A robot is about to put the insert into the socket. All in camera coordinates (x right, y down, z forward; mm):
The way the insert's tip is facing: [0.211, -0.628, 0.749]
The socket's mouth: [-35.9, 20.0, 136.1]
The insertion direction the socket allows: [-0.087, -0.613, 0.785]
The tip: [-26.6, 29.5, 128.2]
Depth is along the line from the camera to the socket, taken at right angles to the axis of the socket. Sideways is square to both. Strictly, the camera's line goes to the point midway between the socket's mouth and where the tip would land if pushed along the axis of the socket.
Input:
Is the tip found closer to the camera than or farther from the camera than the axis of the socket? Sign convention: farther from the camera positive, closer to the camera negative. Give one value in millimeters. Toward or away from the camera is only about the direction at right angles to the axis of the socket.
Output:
+0.6
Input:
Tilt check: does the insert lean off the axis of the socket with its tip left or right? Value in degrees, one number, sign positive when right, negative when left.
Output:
+16
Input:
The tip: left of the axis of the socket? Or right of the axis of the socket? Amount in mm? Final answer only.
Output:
8.6 mm right
